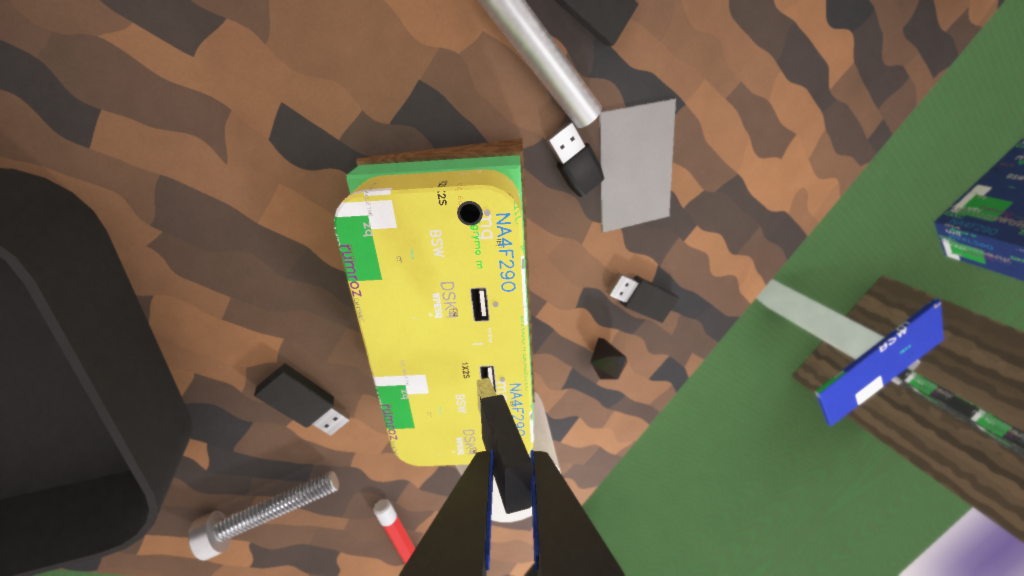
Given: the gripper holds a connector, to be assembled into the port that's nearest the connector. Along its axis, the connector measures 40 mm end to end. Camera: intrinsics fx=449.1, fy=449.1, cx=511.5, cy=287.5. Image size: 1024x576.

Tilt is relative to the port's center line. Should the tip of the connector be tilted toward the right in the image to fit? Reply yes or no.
yes
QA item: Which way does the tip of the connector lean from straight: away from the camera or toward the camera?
The tip leans 4° away from the camera.
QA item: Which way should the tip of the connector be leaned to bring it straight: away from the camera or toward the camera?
The tip should be leaned 4° toward the camera.
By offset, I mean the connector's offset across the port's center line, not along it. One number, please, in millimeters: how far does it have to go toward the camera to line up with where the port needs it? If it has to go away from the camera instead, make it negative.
-4.3 mm
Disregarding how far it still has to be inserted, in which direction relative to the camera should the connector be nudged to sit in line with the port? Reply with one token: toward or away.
away
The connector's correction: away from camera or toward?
Away from the camera.
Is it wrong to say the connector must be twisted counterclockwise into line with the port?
No
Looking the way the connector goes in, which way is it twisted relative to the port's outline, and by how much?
Clockwise, 3°
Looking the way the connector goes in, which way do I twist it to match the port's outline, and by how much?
Counterclockwise, 3°
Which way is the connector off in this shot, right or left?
It's off to the left.
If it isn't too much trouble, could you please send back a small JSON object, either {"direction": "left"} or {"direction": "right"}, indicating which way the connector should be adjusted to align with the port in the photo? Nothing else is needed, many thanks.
{"direction": "right"}
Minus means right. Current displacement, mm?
1.3 mm
